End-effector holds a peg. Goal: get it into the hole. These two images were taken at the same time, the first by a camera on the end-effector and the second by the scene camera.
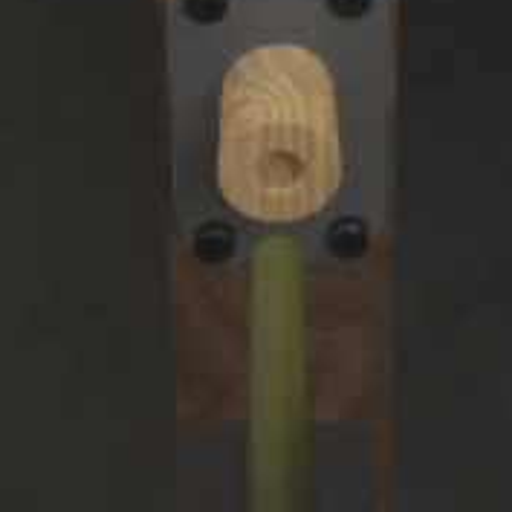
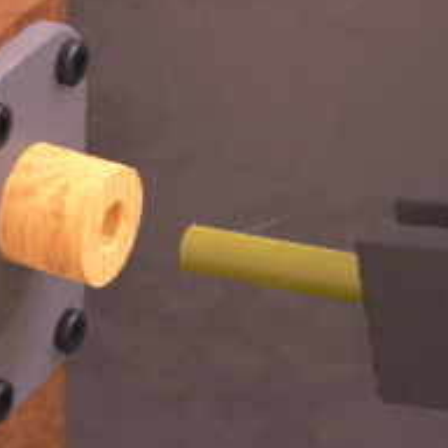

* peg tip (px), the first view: [276, 257]
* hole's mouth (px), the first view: [279, 173]
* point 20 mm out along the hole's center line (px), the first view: [281, 353]
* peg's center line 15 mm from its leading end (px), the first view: [277, 399]
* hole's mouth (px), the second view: [112, 227]
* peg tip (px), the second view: [190, 248]
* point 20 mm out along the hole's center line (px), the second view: [263, 271]
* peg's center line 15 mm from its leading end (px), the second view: [306, 270]
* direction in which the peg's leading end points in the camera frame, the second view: [-0.81, -0.15, 0.57]
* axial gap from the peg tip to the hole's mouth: 10.7 mm
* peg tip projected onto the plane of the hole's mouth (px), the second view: [110, 224]
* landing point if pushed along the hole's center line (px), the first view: [275, 169]
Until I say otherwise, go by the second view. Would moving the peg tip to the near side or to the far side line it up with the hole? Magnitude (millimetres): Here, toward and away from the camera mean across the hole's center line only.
far side, 0.7 mm
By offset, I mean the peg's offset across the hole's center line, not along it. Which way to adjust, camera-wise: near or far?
Far.
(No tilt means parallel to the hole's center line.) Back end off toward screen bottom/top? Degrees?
Toward screen top, 5°
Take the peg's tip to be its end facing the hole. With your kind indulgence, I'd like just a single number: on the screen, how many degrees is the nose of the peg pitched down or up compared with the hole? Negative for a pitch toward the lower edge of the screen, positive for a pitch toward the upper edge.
-5°
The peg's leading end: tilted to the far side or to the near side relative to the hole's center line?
far side
